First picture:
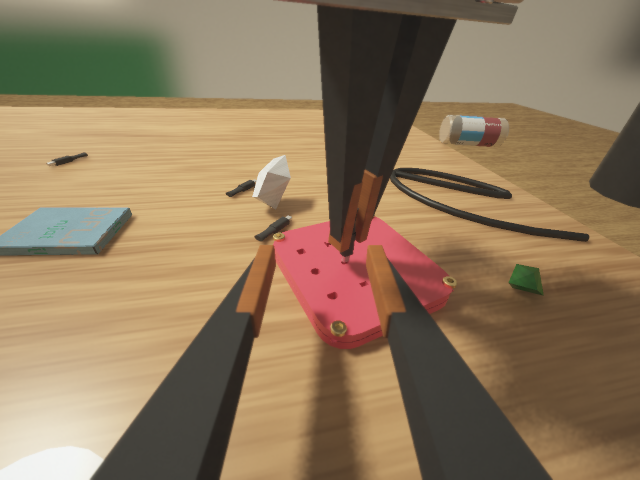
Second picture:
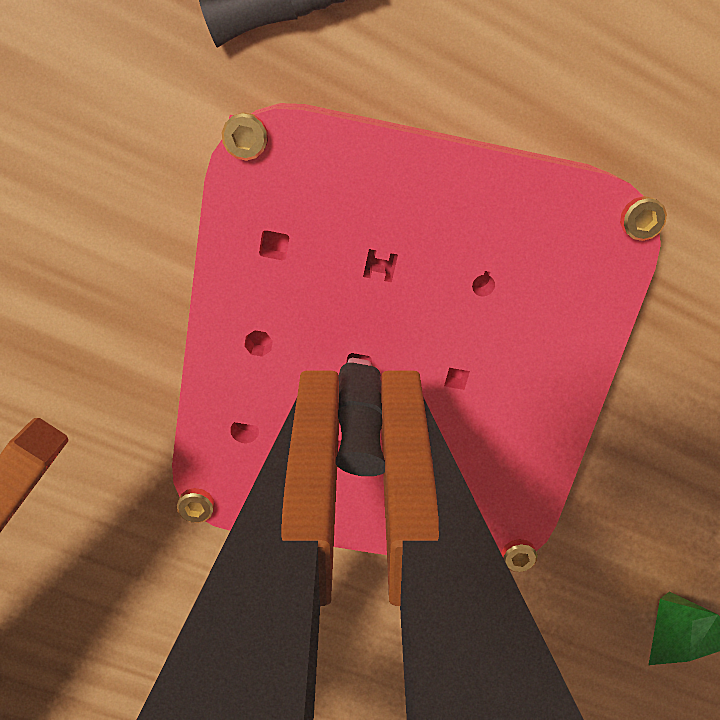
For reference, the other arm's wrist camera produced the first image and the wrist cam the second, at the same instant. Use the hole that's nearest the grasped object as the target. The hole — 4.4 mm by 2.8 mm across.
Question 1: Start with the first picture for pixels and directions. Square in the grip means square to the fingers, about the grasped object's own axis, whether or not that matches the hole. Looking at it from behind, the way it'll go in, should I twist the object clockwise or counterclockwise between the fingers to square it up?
counterclockwise

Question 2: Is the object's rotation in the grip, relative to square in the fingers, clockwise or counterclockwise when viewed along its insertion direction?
Clockwise
